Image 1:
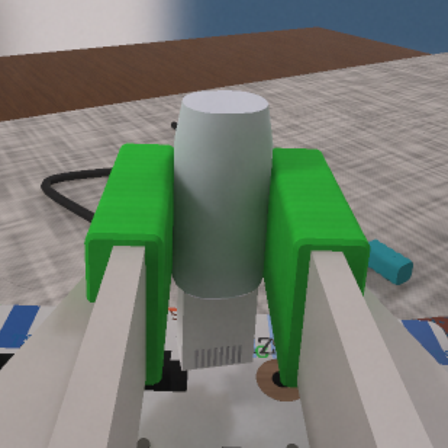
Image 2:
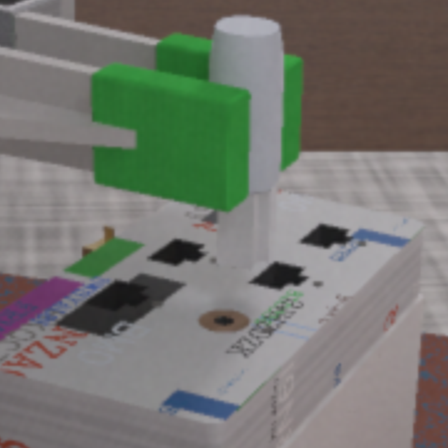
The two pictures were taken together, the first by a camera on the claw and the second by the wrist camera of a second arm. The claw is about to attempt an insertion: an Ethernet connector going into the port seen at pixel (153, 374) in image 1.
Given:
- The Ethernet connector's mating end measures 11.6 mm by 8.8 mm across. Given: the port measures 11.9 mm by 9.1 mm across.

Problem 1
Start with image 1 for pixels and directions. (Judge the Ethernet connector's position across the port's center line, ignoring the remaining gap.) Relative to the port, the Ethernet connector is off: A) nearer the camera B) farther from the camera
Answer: A
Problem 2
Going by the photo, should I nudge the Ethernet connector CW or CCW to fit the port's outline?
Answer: Nudge it 12° CW.
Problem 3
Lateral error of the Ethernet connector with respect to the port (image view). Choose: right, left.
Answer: Right
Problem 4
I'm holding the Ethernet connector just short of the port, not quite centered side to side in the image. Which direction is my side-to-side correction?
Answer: Leftward.
